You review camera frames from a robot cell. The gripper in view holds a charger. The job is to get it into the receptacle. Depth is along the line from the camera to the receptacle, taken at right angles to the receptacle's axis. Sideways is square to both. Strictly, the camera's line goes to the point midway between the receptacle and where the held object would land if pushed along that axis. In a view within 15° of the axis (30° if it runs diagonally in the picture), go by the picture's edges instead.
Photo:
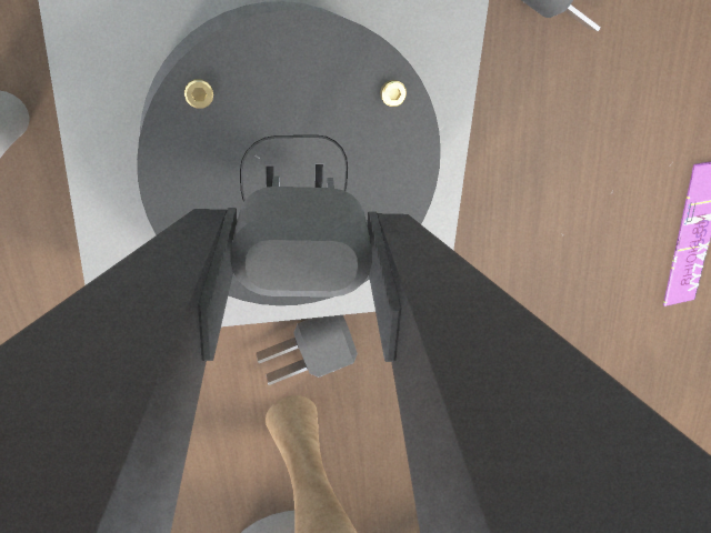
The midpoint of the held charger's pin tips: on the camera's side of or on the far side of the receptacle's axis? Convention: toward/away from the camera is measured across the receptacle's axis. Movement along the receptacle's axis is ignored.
Camera's side
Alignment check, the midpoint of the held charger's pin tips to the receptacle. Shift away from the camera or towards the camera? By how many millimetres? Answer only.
0.8 mm away
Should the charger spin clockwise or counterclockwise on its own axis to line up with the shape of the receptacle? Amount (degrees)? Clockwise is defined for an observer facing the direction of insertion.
0°
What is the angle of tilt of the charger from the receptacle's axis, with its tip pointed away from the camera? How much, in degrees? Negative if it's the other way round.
+6
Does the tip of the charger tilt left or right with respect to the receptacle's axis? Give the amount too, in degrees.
10° right
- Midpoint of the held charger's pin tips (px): (303, 188)
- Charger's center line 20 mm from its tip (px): (302, 221)
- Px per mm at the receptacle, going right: 3.9
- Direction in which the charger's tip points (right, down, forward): [-0.07, -0.46, 0.89]
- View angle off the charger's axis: 20°
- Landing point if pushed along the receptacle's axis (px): (295, 174)
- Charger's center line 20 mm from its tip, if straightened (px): (321, 221)
